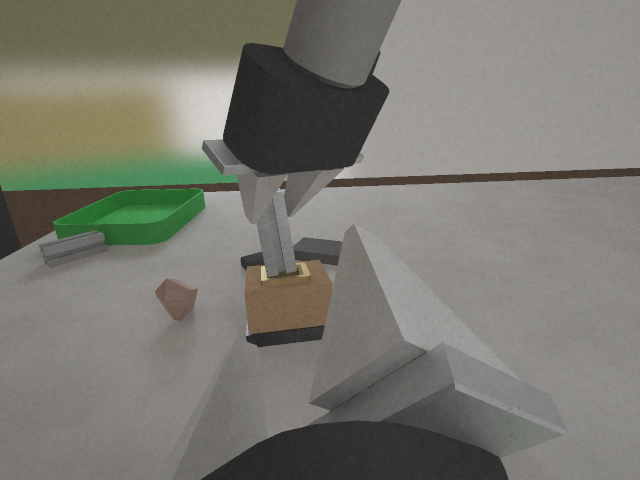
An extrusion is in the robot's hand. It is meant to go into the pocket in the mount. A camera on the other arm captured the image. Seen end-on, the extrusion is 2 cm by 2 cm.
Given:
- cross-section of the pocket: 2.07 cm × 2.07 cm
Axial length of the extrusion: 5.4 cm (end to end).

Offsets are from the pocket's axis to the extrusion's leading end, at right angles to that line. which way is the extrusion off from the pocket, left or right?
left
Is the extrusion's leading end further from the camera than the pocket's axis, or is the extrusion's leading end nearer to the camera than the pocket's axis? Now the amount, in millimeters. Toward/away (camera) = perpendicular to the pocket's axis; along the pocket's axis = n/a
Hard to tell from this view: probably between 7 mm nearer and 3 mm further. I'd look again from closer, or from another side.
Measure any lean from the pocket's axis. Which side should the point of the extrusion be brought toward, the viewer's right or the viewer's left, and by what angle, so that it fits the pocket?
The viewer's left, 5.7°
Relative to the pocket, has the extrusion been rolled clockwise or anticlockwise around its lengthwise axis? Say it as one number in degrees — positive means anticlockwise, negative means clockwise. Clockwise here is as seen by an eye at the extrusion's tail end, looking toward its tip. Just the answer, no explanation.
+3.6
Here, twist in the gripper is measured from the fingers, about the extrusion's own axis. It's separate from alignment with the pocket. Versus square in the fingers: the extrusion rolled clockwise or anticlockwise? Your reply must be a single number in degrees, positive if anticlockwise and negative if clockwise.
-30.6
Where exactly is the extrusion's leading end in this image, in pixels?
(280, 269)
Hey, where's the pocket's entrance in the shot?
(284, 270)
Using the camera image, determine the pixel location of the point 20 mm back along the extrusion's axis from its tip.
(275, 242)
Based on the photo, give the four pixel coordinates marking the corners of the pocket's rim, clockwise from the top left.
(269, 268), (297, 265), (300, 273), (269, 276)
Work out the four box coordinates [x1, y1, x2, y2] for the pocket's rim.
[269, 265, 300, 276]
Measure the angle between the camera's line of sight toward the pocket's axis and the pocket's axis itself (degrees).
72.5°
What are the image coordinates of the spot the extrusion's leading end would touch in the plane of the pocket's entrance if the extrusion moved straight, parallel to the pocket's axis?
(280, 271)
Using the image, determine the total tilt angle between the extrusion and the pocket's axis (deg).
5.7°
